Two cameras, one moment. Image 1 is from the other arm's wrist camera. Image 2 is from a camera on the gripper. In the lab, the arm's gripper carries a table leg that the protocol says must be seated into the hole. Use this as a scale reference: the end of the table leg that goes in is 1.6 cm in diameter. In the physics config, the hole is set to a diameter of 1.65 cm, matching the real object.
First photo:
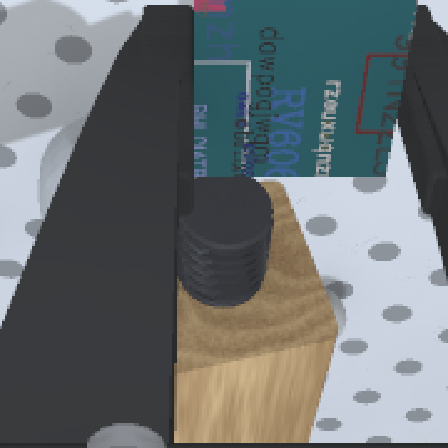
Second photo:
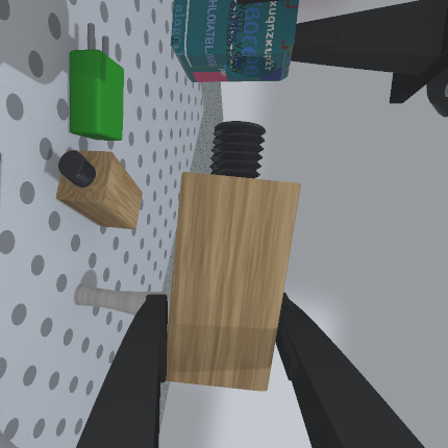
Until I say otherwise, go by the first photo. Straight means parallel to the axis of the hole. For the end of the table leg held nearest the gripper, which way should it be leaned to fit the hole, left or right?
right

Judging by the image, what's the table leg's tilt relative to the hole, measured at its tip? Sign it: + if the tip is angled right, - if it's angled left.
2.0°

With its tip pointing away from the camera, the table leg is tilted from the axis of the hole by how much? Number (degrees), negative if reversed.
-0.7

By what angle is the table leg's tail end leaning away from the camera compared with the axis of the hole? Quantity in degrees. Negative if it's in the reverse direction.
0.7
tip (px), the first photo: (226, 205)
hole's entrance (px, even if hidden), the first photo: (274, 121)
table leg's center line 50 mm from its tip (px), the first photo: (212, 369)
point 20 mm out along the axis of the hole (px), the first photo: (268, 209)
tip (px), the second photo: (239, 128)
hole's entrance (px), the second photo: (250, 67)
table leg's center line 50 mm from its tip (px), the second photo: (220, 288)
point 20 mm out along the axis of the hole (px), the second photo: (243, 133)
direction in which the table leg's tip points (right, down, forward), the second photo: [0.10, -0.99, -0.12]
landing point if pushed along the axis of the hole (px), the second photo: (247, 58)
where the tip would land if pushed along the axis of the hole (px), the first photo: (228, 118)

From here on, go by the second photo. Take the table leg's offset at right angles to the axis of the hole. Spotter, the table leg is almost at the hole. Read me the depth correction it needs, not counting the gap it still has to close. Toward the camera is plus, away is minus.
-6.7 mm

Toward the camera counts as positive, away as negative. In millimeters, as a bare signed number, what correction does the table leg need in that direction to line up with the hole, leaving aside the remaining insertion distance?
-6.7

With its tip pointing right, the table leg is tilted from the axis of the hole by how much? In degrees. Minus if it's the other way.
1.1

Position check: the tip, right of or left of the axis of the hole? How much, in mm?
left, 1.3 mm

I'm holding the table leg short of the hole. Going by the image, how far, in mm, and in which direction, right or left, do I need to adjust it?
1.3 mm, right
